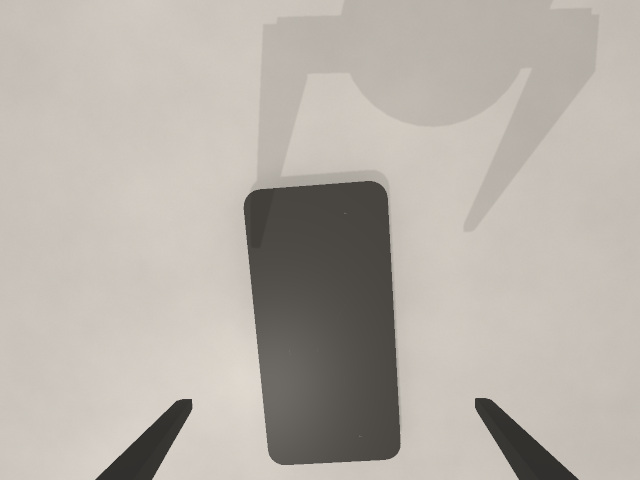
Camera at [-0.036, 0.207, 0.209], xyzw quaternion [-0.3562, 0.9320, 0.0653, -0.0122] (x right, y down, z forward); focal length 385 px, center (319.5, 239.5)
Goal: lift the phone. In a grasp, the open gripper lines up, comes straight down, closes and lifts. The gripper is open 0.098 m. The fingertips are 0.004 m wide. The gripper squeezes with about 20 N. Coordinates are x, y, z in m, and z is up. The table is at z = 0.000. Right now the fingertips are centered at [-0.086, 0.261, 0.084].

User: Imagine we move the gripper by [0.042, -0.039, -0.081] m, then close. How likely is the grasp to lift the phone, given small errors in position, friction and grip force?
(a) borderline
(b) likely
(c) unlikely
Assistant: b

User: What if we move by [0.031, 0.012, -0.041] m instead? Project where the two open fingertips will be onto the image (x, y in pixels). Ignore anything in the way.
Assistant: [154, 328] and [371, 326]

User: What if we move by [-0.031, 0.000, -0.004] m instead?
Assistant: [261, 452] and [533, 452]

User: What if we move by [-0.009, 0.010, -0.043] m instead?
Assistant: [226, 379] and [438, 378]

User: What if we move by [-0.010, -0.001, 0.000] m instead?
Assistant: [217, 419] and [499, 418]

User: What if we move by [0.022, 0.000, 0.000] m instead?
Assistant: [143, 363] and [428, 361]

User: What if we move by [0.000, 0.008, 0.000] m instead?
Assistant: [178, 419] and [458, 418]
